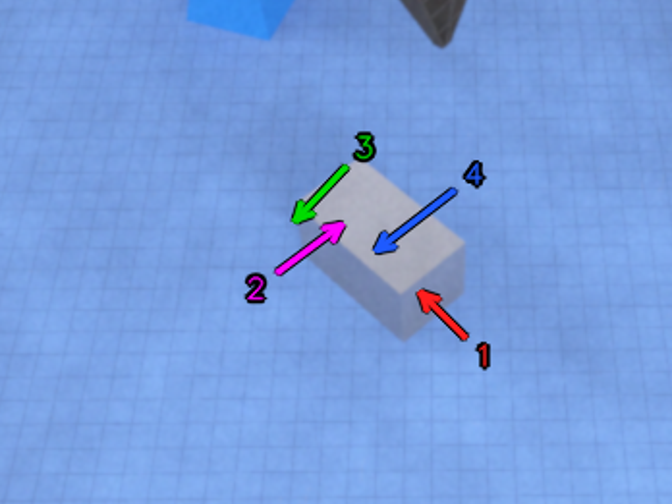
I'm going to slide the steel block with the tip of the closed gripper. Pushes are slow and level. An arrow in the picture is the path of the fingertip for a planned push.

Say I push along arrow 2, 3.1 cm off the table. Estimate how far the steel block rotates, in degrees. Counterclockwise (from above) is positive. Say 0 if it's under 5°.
-26
